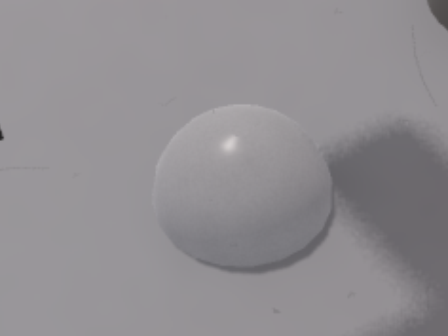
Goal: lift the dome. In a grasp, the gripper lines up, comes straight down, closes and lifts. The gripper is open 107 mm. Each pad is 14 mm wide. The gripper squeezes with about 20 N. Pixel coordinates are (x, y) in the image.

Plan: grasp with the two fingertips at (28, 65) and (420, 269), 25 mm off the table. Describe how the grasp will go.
The fingers miss it, and close on air.
